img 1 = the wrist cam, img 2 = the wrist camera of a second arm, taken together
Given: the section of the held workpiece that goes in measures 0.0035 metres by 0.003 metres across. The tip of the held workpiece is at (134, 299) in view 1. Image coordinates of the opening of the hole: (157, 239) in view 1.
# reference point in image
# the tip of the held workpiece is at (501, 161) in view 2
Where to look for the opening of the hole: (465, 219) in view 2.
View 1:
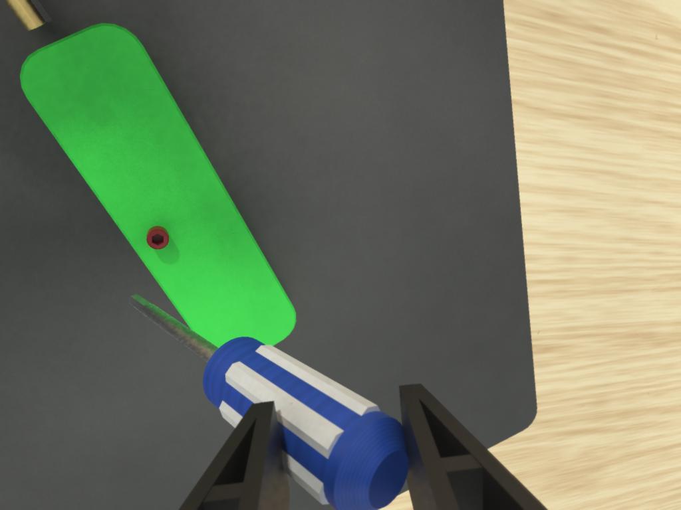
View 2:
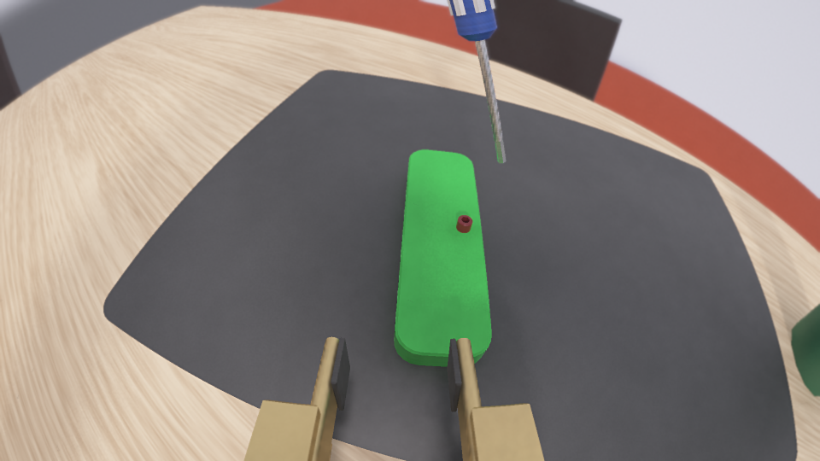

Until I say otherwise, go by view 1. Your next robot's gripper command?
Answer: Swing the held workpiece's rear end 21° left and 6° away from the camera, pivoting on its tip. Turn it 19° counterclockwise, as seen from its rear end. Shift the held workpiece 5.1 mm right and 9.5 mm toward the camera. Then slide it straight in.
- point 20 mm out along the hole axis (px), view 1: (157, 256)
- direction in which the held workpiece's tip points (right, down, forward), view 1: [-0.67, -0.18, 0.72]
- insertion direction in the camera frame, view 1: [-0.35, -0.27, 0.90]
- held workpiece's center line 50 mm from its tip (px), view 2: (479, 39)
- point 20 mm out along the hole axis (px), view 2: (474, 185)
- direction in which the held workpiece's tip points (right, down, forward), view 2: [0.27, 0.75, 0.61]
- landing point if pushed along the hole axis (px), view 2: (485, 214)
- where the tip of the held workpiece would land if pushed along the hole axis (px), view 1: (138, 266)
